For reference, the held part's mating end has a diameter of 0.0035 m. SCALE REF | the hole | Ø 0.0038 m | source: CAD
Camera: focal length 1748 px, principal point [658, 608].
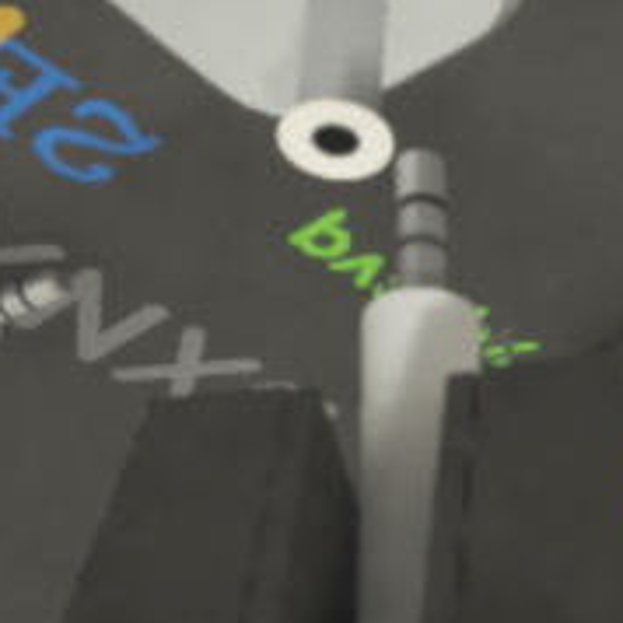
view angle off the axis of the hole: 49 degrees
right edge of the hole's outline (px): [361, 143]
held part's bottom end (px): [421, 159]
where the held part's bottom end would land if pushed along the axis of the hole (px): [422, 146]
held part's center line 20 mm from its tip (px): [421, 394]
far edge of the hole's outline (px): [335, 157]
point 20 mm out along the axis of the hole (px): [317, 363]
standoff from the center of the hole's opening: 1.2 mm
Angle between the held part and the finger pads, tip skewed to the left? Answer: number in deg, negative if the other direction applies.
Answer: 0
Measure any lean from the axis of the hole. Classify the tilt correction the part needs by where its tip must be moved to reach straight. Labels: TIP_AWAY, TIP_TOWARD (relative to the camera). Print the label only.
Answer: TIP_AWAY
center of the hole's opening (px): [335, 140]
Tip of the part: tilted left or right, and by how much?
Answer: Left by 3°
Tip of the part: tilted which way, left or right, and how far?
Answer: 3° to the left
